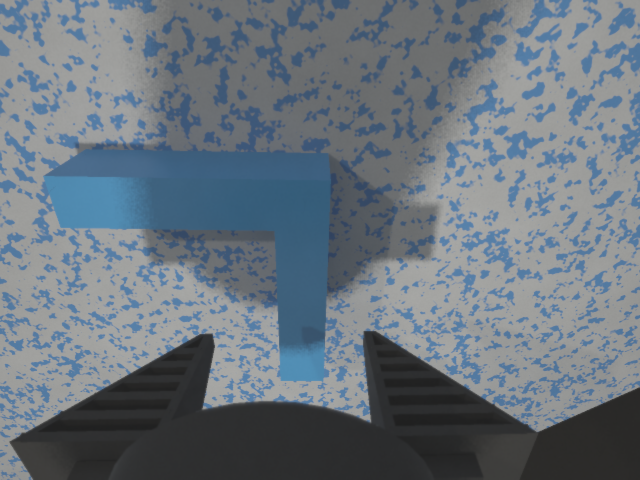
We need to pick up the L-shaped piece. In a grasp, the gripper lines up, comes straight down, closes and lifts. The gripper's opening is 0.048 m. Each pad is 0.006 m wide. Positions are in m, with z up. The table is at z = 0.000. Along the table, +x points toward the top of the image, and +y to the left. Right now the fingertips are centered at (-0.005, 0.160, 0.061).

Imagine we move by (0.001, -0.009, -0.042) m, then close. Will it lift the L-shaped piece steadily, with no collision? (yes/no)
yes

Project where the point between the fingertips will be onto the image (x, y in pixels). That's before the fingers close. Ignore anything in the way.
(316, 264)

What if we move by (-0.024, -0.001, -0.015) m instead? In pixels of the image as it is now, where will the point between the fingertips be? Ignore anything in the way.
(296, 357)

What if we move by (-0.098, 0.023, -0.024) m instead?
(252, 451)
